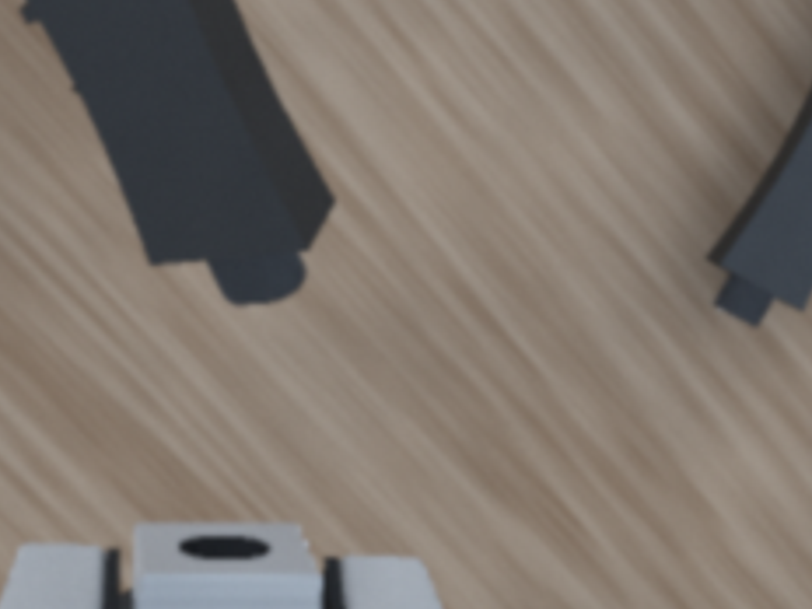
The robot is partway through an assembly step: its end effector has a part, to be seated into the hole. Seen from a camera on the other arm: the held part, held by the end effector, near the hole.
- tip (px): (265, 285)
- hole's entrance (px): (224, 547)
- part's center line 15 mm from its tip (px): (202, 149)
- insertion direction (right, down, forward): [-0.03, 0.97, 0.26]
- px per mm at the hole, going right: 10.5
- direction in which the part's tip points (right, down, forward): [0.38, 0.75, 0.55]
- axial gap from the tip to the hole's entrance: 26 mm
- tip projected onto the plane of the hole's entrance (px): (254, 549)
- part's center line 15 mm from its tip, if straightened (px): (273, 119)
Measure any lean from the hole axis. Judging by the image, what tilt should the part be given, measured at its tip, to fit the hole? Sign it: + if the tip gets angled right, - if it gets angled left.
-23.6°
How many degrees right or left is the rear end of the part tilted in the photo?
23.6° left.
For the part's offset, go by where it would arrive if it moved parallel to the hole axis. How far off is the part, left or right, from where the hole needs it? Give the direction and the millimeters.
3 mm right
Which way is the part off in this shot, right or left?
It's off to the right.
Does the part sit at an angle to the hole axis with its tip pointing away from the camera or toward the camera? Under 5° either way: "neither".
away
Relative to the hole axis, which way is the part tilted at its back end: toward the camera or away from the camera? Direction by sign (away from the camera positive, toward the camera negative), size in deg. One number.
-22.3
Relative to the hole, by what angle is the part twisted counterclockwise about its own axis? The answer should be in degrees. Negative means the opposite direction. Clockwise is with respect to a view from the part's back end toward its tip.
-33.8
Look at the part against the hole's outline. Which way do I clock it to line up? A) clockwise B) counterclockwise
B
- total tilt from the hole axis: 32.0°
